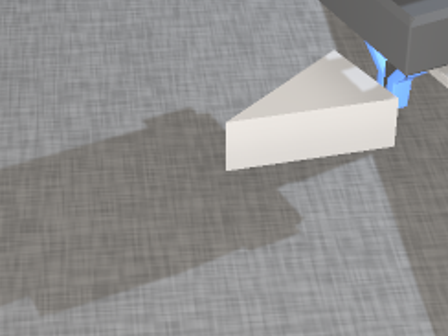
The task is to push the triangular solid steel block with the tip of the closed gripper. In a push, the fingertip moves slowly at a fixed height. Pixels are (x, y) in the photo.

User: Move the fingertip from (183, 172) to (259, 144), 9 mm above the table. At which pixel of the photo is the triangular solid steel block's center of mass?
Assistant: (319, 113)

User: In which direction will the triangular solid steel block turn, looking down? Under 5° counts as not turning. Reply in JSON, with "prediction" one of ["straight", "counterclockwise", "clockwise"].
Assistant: {"prediction": "straight"}
